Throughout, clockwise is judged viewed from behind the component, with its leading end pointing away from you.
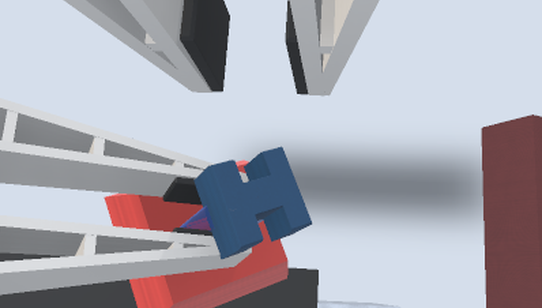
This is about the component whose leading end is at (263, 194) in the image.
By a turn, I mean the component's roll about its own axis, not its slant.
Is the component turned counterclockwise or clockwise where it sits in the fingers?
Clockwise
